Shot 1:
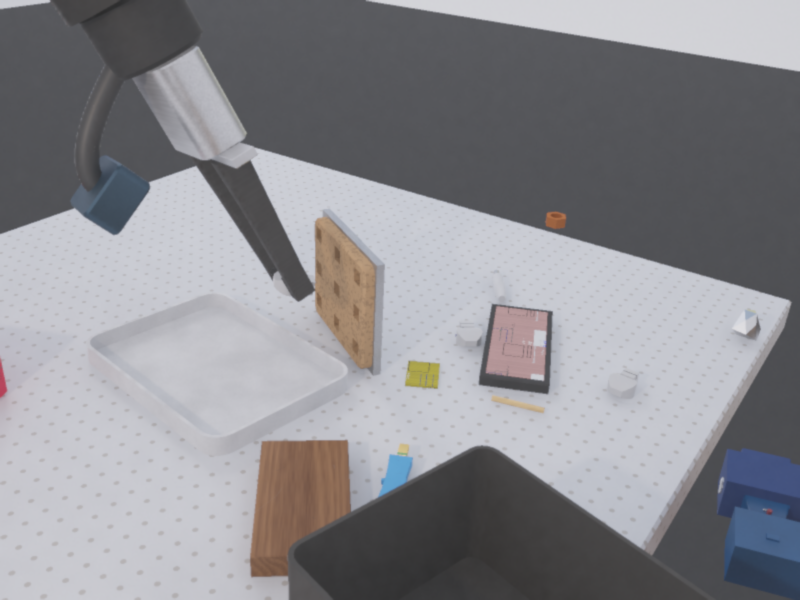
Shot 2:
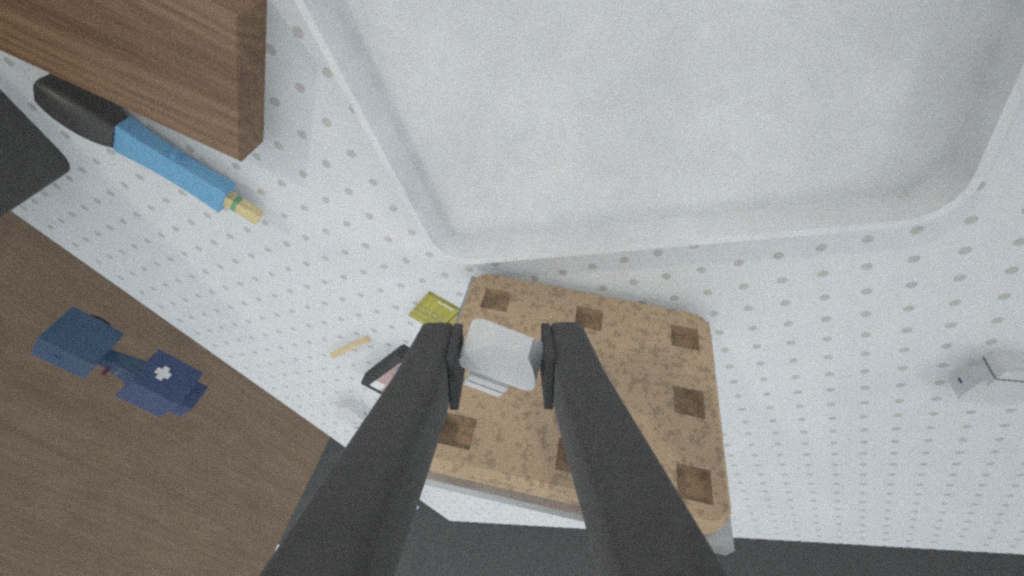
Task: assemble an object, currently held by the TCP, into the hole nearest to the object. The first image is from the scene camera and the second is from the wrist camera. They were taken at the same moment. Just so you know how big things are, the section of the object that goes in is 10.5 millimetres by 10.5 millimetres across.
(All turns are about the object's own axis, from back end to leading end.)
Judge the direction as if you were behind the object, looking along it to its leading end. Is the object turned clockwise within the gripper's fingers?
yes
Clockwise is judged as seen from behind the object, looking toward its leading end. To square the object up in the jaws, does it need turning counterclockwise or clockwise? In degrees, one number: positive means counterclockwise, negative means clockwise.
17
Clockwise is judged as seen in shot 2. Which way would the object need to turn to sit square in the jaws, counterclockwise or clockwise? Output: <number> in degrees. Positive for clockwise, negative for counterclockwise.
-17
